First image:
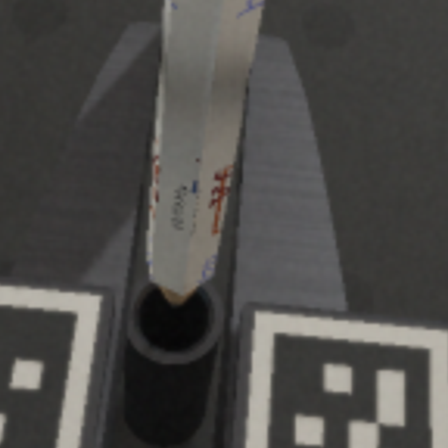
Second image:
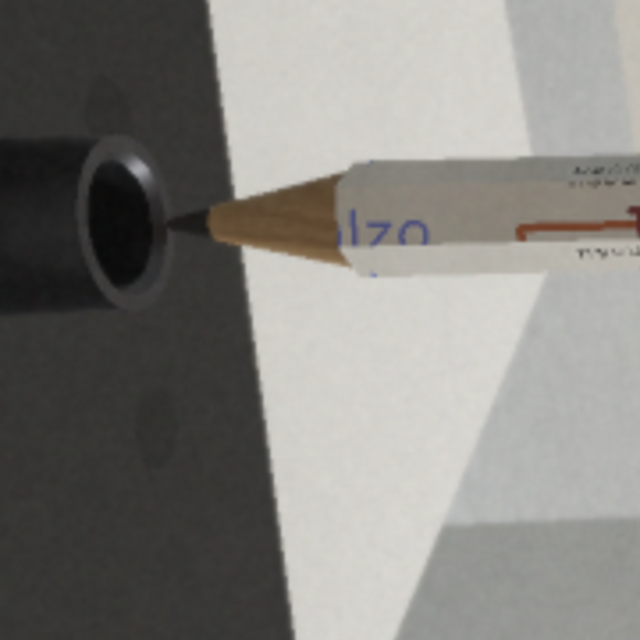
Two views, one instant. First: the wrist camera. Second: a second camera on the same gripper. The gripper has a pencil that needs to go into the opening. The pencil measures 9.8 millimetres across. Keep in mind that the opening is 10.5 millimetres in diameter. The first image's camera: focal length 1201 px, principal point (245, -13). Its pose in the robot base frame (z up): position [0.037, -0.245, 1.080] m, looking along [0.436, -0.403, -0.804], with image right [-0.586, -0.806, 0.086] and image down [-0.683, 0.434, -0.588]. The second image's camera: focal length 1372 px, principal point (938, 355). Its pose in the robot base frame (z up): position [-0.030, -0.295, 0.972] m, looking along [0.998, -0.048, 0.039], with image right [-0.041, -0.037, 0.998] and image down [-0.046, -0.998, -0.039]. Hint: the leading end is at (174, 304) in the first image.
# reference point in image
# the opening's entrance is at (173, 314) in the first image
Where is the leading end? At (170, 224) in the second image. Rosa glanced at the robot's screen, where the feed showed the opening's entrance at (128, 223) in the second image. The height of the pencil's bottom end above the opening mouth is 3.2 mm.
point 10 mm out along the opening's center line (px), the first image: (176, 288)
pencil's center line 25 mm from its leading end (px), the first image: (183, 230)
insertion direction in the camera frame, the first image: [-0.09, 0.59, 0.80]
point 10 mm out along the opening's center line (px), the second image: (251, 219)
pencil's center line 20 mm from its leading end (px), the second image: (412, 218)
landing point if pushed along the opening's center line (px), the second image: (130, 225)
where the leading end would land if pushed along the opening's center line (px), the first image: (173, 312)
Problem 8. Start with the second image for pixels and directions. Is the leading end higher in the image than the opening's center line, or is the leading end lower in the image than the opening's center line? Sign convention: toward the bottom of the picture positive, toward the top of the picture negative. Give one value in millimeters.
0.2
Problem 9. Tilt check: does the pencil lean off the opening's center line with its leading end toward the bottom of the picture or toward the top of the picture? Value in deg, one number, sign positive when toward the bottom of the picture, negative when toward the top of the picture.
0
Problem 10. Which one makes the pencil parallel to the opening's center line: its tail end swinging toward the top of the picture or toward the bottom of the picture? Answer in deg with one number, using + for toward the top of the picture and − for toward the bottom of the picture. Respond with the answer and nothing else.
0
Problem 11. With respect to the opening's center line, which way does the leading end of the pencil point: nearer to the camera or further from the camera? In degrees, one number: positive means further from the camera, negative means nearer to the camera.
0
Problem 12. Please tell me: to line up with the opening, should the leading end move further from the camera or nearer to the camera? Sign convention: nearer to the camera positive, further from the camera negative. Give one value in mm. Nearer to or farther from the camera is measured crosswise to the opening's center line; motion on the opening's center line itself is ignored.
0.3
